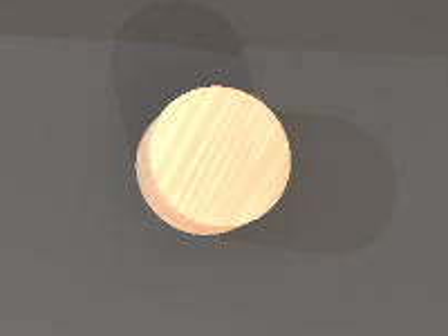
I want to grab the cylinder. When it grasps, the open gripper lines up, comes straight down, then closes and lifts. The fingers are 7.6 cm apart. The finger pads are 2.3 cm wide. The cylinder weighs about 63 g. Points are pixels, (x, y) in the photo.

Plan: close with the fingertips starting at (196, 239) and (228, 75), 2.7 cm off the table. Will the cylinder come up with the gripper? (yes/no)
yes
